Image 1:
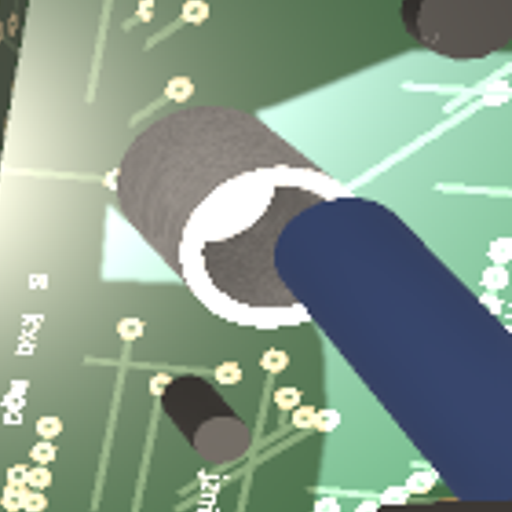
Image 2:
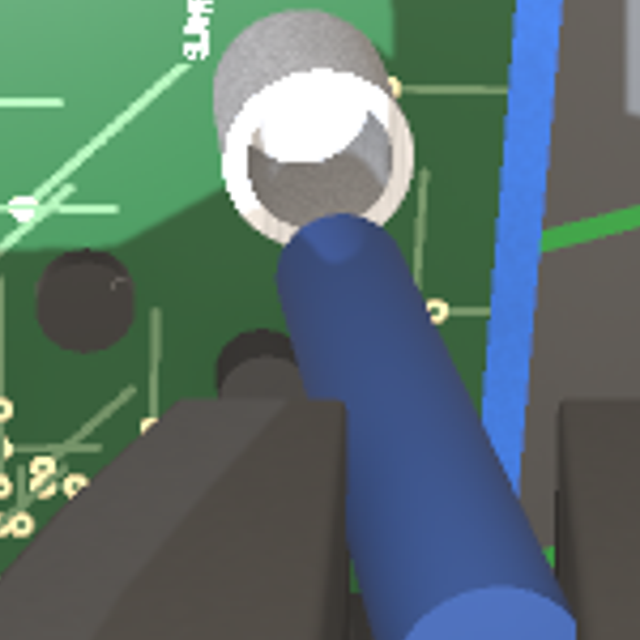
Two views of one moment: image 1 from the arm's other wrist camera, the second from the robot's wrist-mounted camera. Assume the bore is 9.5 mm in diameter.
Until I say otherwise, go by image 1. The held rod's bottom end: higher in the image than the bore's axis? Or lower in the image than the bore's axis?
higher
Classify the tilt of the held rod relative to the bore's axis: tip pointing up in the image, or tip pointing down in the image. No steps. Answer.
up
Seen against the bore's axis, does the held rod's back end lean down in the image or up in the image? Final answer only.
down
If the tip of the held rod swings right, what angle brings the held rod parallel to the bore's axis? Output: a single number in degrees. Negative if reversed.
0.0
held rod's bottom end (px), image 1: (340, 250)
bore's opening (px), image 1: (275, 247)
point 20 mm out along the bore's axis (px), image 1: (408, 371)
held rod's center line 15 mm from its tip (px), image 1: (447, 371)
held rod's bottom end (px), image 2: (340, 276)
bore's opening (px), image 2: (319, 161)
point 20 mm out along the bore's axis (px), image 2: (354, 283)
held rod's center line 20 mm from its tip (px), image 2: (382, 388)
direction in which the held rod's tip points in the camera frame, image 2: [-0.19, -0.24, 0.95]
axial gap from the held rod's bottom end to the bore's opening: 9.9 mm
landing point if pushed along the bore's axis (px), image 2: (324, 216)
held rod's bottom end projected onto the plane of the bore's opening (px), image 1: (278, 197)
